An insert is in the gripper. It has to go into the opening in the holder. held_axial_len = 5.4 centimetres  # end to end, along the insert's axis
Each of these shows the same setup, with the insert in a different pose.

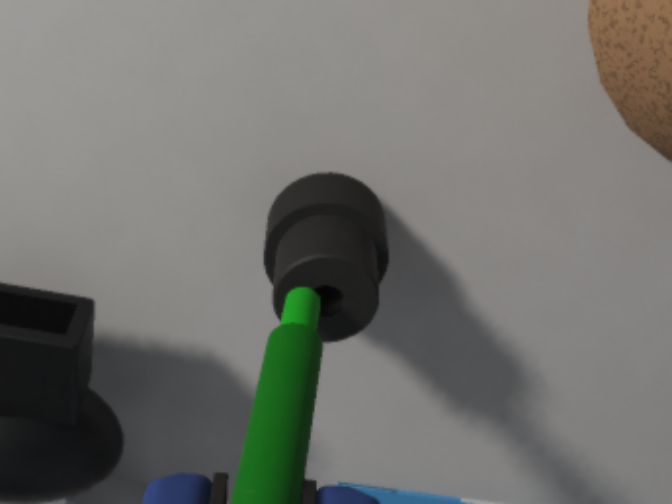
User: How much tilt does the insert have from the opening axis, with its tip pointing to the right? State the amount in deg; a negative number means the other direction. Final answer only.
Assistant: 5
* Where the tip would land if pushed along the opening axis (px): [303, 293]
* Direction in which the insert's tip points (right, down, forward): [0.16, -0.65, 0.75]

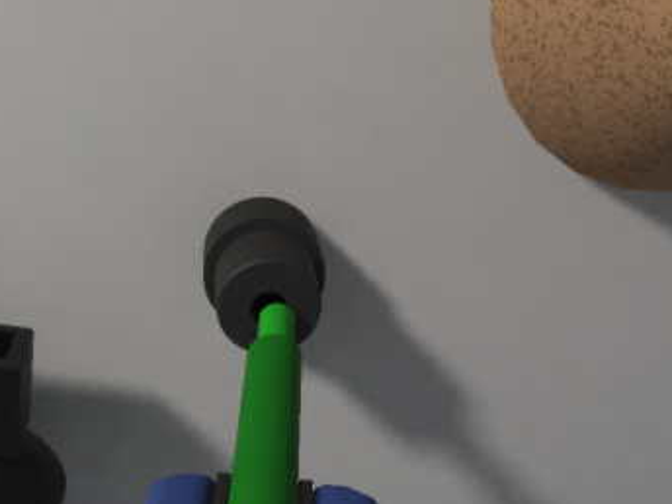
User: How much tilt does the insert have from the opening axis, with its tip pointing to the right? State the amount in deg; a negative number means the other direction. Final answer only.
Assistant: 7
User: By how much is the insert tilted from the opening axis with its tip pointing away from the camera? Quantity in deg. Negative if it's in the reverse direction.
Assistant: -3
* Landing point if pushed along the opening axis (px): [276, 314]
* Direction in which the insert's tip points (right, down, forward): [0.08, -0.58, 0.81]

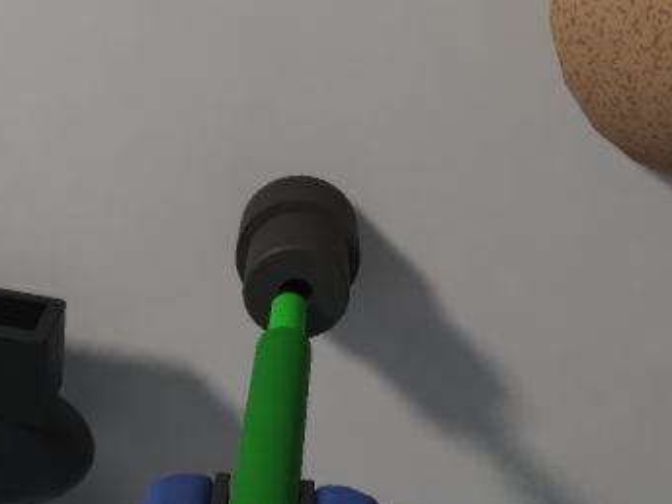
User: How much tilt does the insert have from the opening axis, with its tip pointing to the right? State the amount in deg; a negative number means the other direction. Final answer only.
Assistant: 2
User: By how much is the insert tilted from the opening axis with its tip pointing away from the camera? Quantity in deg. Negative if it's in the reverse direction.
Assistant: -3
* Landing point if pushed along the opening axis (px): [289, 302]
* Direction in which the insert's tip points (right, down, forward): [0.12, -0.63, 0.77]

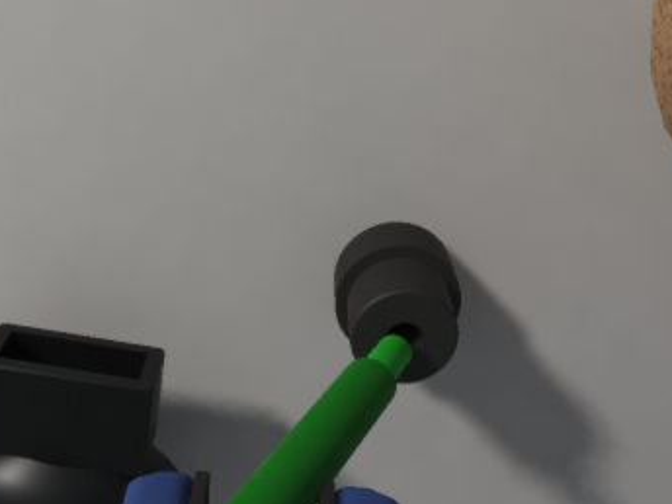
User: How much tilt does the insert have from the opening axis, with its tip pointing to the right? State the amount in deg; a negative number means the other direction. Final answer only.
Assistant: 22
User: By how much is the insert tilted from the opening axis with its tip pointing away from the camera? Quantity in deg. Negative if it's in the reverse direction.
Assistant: 7
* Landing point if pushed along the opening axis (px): [394, 345]
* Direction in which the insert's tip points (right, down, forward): [0.46, -0.45, 0.76]

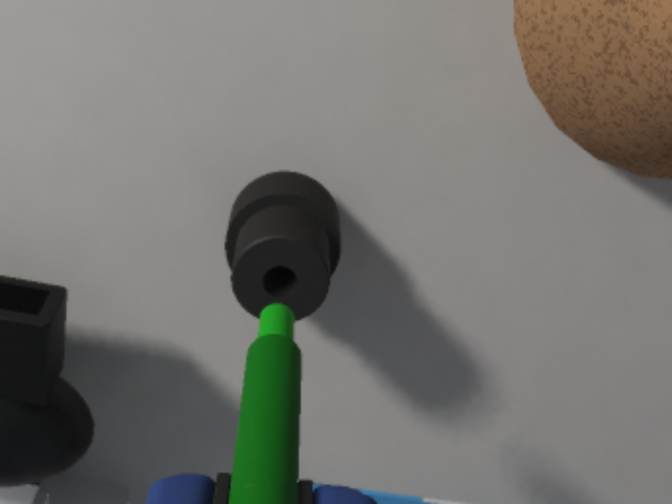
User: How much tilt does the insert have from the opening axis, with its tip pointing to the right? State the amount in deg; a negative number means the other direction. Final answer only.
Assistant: 0
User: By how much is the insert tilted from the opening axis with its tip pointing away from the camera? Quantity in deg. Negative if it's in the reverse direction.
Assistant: 0
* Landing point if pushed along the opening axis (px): [280, 281]
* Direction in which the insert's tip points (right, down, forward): [0.08, -0.58, 0.81]

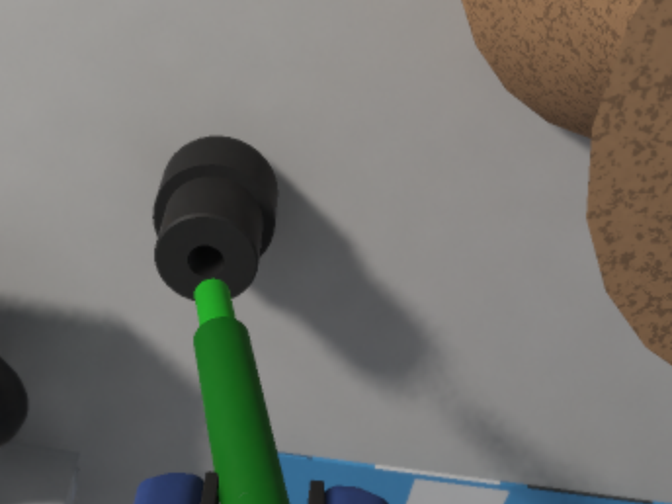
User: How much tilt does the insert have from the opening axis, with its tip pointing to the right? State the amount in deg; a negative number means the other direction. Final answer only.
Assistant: -13
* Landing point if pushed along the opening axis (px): [216, 266]
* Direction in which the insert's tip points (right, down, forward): [-0.14, -0.67, 0.73]

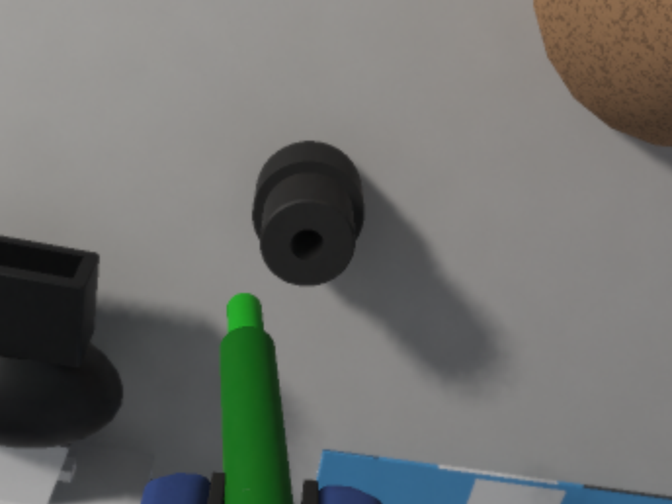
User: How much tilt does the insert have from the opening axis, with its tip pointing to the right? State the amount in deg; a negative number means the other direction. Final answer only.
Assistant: -6
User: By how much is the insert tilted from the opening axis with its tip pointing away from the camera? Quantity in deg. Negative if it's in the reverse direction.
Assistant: -2
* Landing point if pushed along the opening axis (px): [252, 246]
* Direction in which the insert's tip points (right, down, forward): [-0.03, -0.62, 0.78]

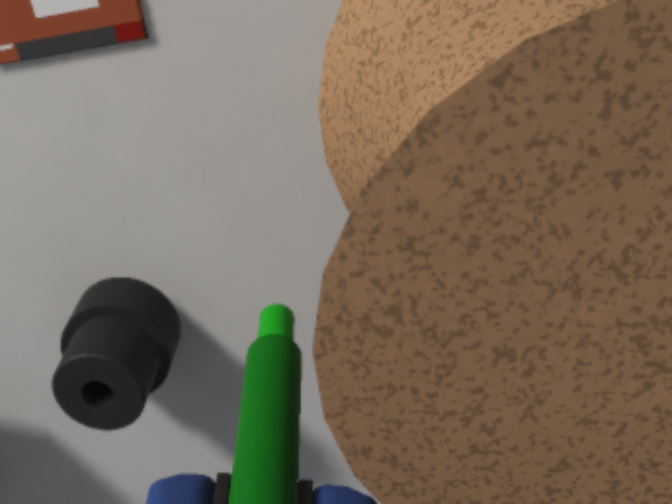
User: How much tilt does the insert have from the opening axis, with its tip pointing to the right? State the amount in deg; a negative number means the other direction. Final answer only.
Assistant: -3
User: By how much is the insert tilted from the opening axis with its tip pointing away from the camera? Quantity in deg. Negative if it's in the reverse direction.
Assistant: 2
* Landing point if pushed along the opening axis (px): [277, 315]
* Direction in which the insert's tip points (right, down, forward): [0.08, -0.58, 0.81]
